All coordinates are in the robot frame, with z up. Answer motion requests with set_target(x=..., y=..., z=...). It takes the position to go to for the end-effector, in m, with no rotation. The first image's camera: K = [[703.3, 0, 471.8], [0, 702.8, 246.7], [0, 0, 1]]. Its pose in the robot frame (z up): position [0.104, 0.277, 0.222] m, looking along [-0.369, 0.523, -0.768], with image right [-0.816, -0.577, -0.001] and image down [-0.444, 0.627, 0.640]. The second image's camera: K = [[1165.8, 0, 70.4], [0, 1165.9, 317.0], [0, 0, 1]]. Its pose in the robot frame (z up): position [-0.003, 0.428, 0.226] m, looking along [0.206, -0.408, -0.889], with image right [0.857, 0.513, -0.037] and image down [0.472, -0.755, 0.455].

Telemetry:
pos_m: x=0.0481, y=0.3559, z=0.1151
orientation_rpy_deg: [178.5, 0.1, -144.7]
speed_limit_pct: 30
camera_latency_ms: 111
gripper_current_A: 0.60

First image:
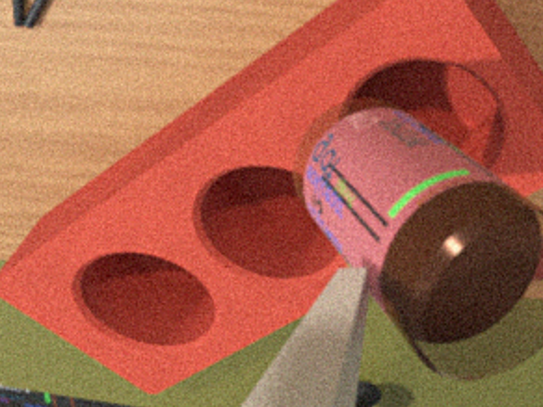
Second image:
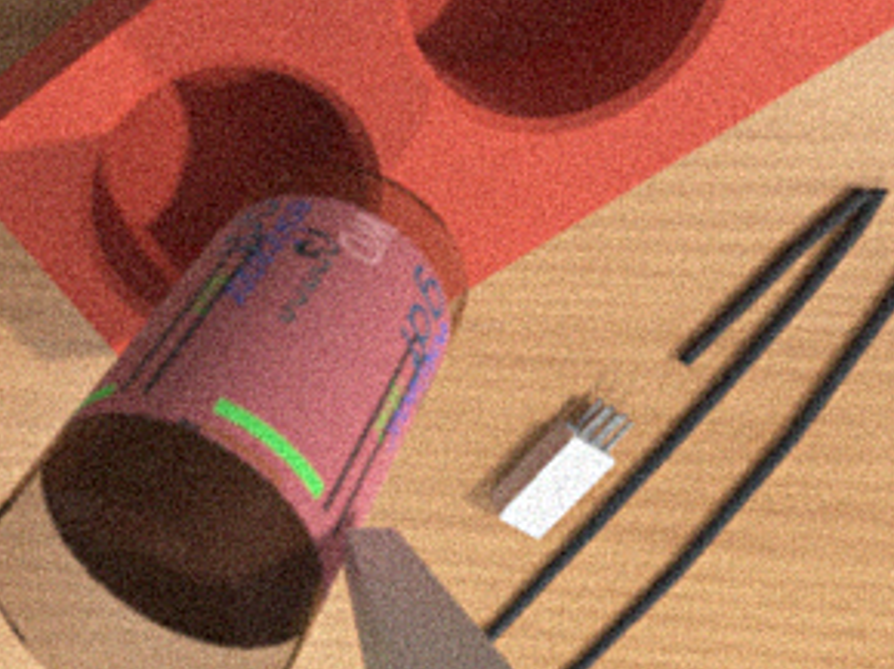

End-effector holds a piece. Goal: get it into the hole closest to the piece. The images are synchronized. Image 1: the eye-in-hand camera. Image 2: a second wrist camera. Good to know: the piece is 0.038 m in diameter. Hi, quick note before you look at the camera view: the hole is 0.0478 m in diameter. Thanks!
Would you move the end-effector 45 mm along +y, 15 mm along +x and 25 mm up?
set_target(x=0.0631, y=0.4009, z=0.1401)
